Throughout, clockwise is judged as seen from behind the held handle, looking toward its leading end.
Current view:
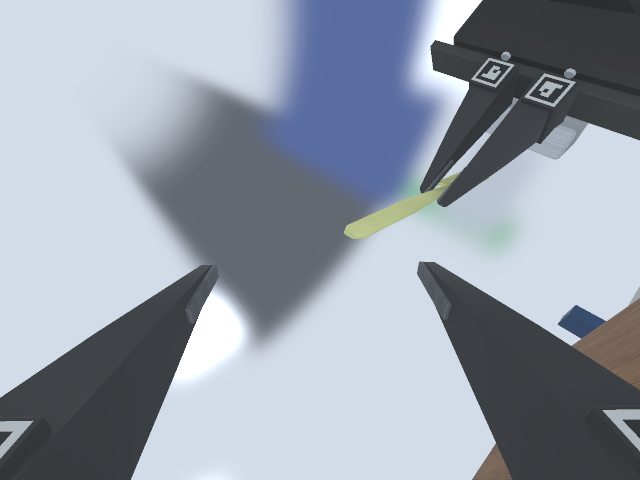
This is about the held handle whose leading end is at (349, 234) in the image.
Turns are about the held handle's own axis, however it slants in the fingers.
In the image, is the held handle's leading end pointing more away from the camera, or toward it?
toward

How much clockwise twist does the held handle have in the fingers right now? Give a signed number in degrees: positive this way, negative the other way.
15

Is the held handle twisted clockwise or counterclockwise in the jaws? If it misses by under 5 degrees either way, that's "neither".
clockwise
